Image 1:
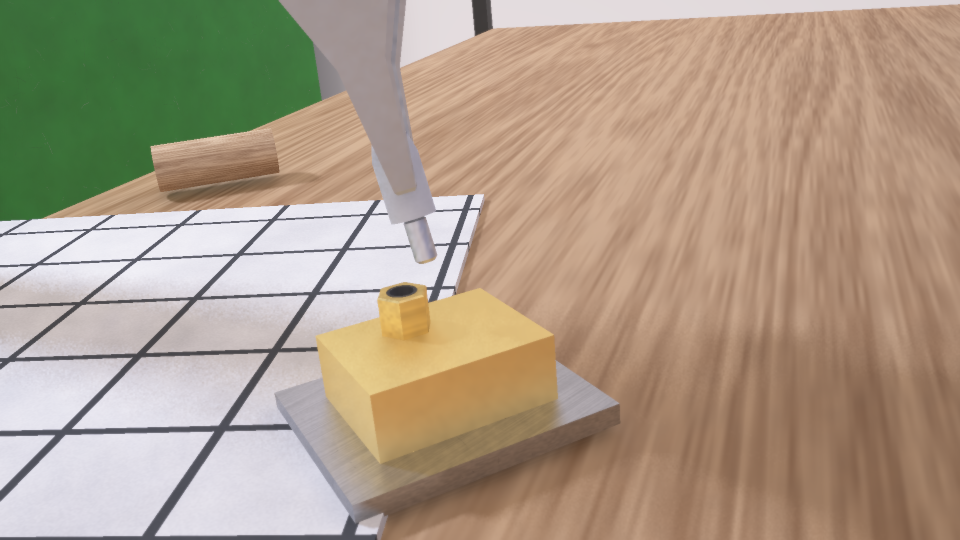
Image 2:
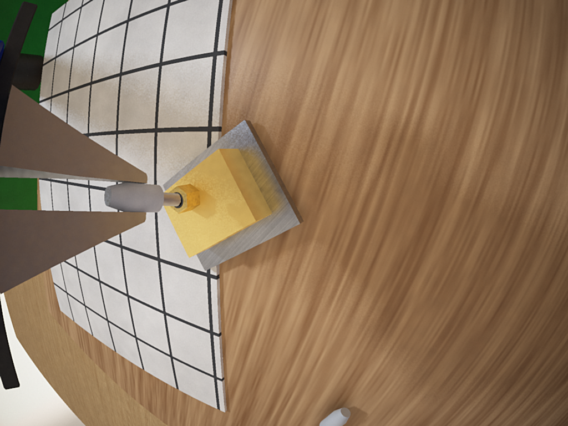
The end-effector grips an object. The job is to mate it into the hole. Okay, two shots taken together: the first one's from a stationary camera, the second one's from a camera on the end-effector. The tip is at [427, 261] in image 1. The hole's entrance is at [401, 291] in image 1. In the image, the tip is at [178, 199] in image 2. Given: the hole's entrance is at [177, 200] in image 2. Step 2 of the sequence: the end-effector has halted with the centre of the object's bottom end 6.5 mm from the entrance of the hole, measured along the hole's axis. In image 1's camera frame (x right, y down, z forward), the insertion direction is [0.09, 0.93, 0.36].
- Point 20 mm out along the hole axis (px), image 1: [391, 211]
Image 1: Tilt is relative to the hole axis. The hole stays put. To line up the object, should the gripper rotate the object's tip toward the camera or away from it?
Rotate the tip 12° away from the camera.
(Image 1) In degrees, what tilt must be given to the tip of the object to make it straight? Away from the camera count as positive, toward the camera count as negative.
+12°
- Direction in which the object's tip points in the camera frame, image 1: [0.28, 0.94, 0.17]
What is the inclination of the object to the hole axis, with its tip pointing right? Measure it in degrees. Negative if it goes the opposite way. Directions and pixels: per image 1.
10
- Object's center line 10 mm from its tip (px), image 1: [414, 221]
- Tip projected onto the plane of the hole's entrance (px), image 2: [188, 197]
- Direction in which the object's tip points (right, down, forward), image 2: [0.56, 0.01, 0.83]
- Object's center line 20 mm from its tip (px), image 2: [137, 197]
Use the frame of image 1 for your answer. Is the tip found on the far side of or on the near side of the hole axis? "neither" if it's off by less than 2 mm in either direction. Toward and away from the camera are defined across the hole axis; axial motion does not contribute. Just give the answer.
neither
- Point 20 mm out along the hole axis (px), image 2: [144, 207]
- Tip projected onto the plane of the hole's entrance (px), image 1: [430, 286]
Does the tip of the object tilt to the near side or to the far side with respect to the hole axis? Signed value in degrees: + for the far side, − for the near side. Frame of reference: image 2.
-10
